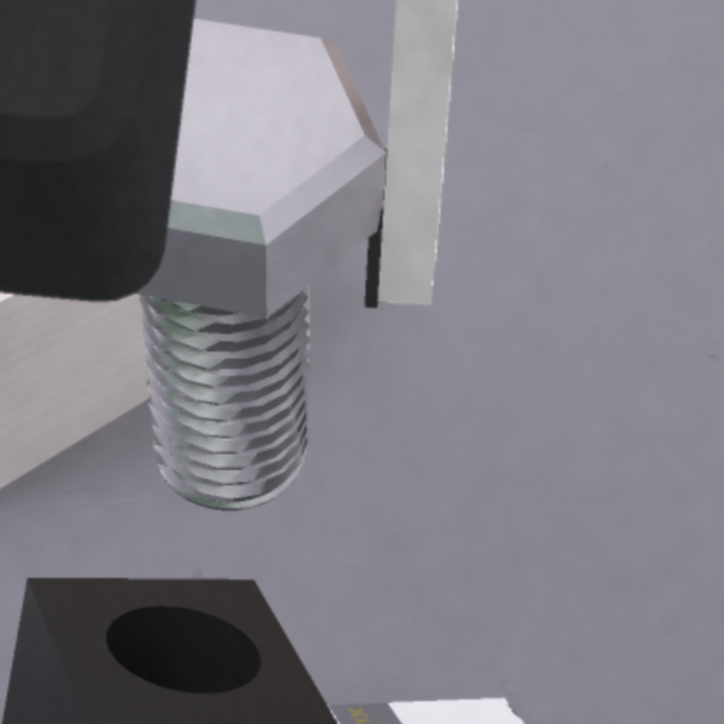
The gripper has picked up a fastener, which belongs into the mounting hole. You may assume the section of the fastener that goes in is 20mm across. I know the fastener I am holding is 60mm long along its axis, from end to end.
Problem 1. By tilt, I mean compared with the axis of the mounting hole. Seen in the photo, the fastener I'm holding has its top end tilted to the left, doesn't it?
Yes
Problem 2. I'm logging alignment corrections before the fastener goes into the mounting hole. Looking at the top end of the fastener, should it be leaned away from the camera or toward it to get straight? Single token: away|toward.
away
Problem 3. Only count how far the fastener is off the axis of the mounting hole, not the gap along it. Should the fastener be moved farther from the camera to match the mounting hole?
No
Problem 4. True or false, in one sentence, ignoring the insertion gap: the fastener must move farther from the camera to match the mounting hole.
False, it must not move farther from the camera.
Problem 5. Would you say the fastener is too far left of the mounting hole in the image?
No
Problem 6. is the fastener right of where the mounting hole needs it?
yes
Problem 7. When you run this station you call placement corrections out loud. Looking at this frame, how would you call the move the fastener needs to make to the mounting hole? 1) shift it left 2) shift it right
1
